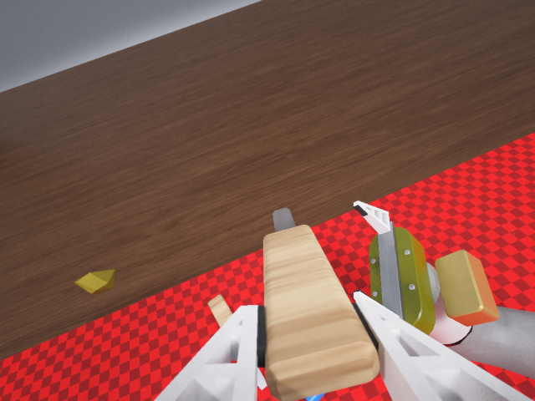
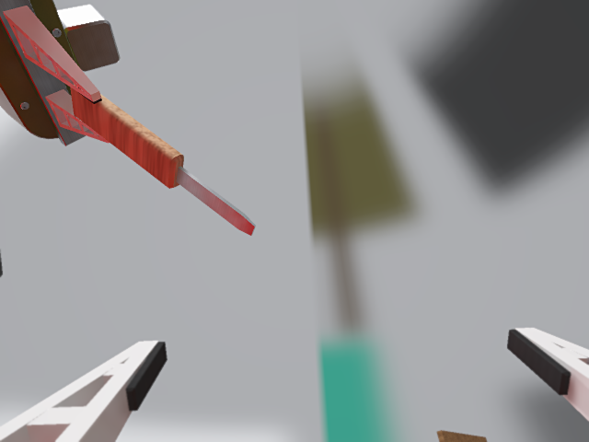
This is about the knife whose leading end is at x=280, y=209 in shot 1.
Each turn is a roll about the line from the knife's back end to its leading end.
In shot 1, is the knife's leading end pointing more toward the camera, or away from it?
Away
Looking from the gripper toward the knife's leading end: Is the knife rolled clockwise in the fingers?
No
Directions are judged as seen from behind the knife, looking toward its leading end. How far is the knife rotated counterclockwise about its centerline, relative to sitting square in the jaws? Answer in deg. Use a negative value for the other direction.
+14
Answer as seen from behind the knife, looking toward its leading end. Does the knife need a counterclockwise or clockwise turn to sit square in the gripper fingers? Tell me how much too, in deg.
Clockwise, 14 degrees
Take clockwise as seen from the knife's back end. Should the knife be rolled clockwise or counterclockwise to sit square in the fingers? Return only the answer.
Clockwise
